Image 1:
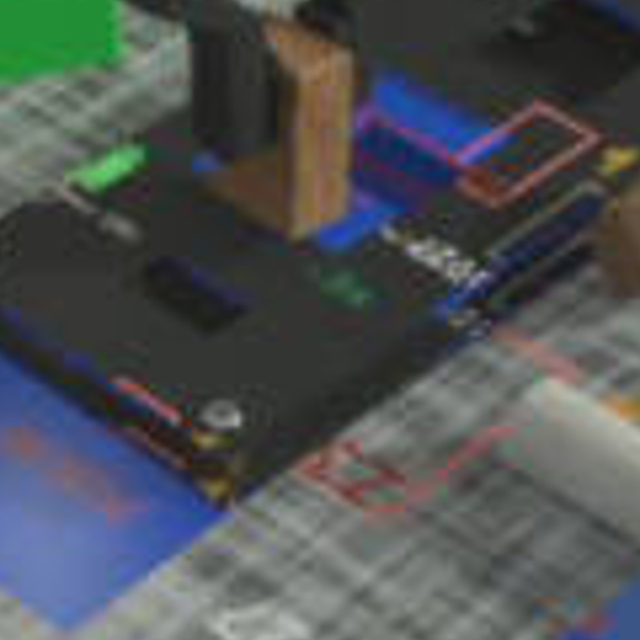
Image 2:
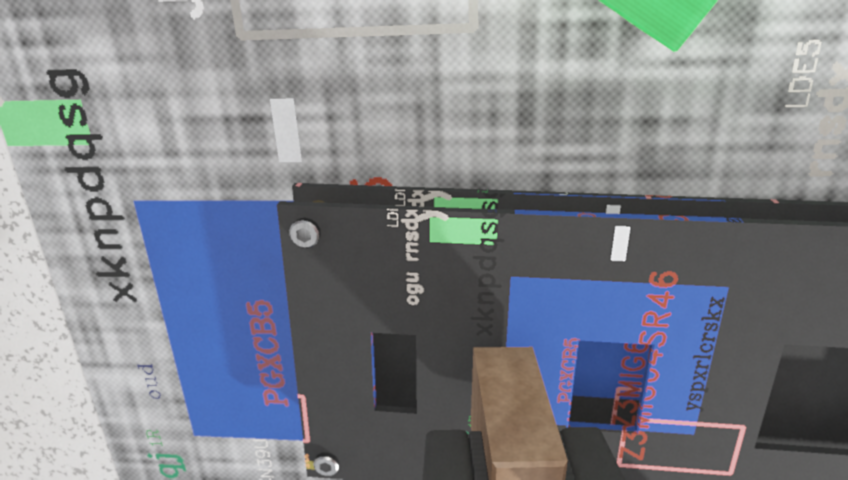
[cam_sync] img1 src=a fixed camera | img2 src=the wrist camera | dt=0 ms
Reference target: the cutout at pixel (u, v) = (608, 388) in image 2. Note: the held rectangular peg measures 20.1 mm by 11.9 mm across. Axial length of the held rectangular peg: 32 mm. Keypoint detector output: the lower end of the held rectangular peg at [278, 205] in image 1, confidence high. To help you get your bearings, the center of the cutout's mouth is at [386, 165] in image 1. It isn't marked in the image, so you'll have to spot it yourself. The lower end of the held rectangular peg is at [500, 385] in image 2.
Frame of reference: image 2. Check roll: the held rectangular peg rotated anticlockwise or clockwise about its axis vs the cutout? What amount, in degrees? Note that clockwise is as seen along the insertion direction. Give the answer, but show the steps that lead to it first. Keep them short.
Across its tip, its midline runs from [474, 385] to [525, 384]
Matched to the cutout, that would run from [474, 385] to [525, 384]
So it's rolled about 0°
Answer: 0°
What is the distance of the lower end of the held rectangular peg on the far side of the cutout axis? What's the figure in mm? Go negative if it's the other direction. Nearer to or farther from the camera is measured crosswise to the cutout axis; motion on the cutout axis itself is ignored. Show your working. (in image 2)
Image 2: tip at [500, 385], cutout at [608, 388]
Image 1: tip at [278, 205], cutout at [386, 165]
Let g be the gap along the axis, d the offset away from image 2's camera, and s the offset to the right in image 2
s ≈ -22.2 mm
In image 2 it looks -4.4 mm out along the axis: 0.63 g + 0.77 d + 0.09 s = -4.4
In image 1 it looks -5.3 mm out along the axis: 0.79 g - 0.37 d + 0.48 s = -5.3
Solving: g = 3.8 mm, d = -6.3 mm
Answer: -6.3
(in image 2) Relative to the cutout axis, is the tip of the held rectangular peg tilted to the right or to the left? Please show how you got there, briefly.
Tip at [500, 385]
20 mm back along its center line: [515, 456]
If it were straight, that would be at [500, 455]
The difference has a component of 14.2 px to the right
At about 5.55 px/mm, that's 14.2 / 5.55 = 2.6 mm
Its rear end leans asin(2.6 / 20) = 7° that way, so its tip points to the left
Answer: left
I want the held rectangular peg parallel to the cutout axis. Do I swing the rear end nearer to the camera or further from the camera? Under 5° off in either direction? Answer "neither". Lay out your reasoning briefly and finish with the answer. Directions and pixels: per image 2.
Tip at [500, 385]
20 mm back along its center line: [515, 456]
If it were straight, that would be at [500, 455]
The difference has a component of 2.8 px further from the camera
At about 4.24 px/mm, that's 2.8 / 4.24 = 0.7 mm
Its rear end leans asin(0.7 / 20) = 2° that way, so its tip points nearer to the camera
Answer: neither
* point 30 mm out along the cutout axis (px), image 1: [376, 19]
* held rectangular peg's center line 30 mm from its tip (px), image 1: [282, 48]
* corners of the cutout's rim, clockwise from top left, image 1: [309, 158], [371, 118], [465, 172], [403, 213]
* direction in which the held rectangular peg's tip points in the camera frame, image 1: [-0.04, 0.76, 0.65]
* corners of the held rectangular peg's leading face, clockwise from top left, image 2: [476, 348], [528, 347], [522, 419], [473, 420]
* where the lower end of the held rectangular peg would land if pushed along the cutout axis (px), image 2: [500, 373]
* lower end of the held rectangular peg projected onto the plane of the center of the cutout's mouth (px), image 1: [280, 224]
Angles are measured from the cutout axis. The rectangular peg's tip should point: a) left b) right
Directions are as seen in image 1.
b
